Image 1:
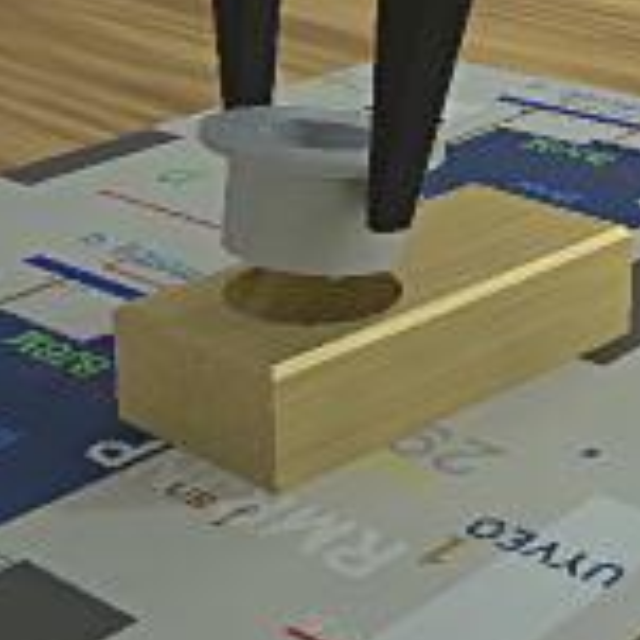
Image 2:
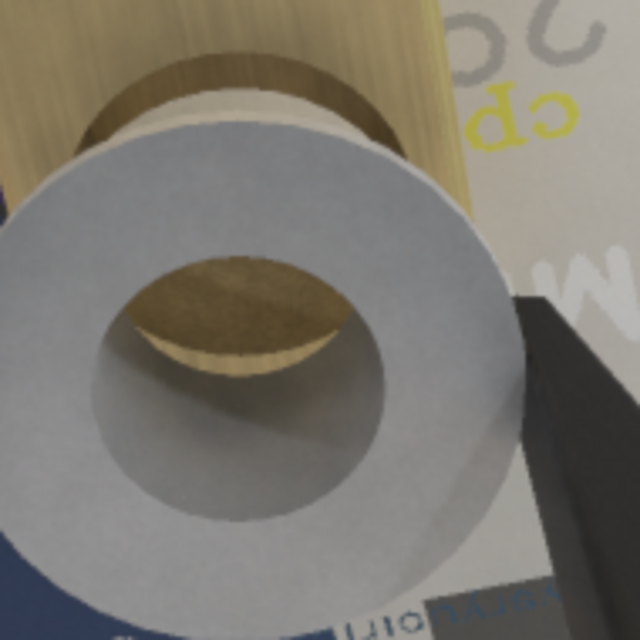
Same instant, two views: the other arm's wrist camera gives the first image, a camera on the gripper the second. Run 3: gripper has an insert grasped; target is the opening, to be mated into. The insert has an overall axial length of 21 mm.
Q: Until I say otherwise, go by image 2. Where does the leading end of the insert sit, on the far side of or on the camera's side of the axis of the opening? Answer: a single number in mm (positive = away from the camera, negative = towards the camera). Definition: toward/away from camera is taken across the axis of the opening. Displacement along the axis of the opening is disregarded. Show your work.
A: Image 2: leading end at (239, 261), opening at (239, 209)
Image 1: leading end at (311, 248), opening at (312, 290)
Let g be the gap along the axis, d the offset away from image 2's camera, and s the offset to the right in image 2
s ≈ 0.1 mm
In image 2 it looks 4.6 mm out along the axis: 0.54 g + 0.84 d = 4.6
In image 1 it looks 7.8 mm out along the axis: 0.93 g - 0.19 d - 0.31 s = 7.8
Solving: g = 8.4 mm, d = 0.1 mm
Answer: 0.1
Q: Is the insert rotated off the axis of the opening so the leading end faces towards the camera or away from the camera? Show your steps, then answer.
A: If it were straight, the insert would be seen about 34° from end-on
It's seen about 27° from end-on
Its rear end leans 34 - 27 = 7° towards the camera, so its leading end points away from the camera
Answer: away
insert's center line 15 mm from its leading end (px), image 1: (318, 169)
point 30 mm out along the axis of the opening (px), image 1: (309, 134)
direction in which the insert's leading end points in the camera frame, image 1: [-0.08, 0.96, 0.27]
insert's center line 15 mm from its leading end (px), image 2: (238, 348)
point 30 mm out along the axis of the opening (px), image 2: (234, 421)
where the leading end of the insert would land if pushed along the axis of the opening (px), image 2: (240, 210)
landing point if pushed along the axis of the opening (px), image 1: (312, 290)
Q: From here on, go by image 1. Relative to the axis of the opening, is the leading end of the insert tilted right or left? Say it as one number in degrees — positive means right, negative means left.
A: -6
